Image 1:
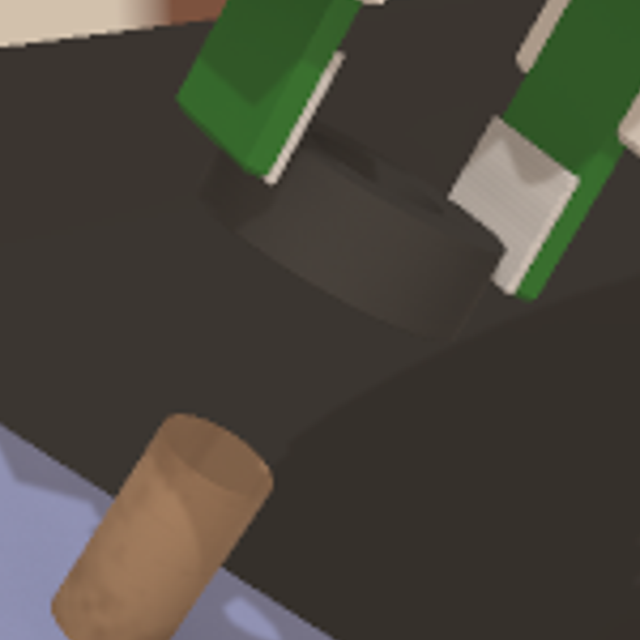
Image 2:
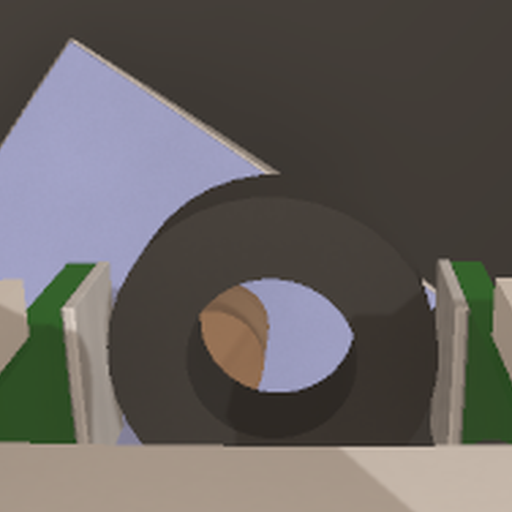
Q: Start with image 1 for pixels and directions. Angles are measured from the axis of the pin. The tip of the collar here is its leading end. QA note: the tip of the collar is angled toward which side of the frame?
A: Right
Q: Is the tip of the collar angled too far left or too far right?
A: Too far right
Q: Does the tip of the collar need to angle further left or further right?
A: Further left
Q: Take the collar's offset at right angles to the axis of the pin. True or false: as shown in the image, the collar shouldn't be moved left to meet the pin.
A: True
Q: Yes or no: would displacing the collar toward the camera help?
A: No
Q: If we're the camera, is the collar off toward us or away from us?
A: toward us
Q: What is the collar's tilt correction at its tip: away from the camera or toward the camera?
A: The tip needs 9° away from the camera.
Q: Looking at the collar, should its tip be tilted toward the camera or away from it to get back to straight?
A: away
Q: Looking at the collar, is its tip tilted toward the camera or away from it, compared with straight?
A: toward
